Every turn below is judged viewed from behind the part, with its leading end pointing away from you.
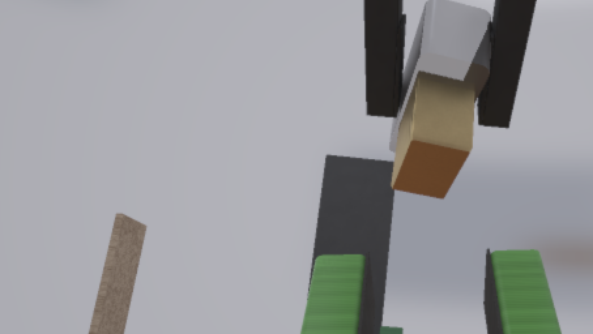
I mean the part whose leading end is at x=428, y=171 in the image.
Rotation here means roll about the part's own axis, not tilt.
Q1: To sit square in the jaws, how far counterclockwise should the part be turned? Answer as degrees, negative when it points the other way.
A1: -11.5
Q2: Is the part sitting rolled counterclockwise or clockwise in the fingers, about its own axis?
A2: counterclockwise
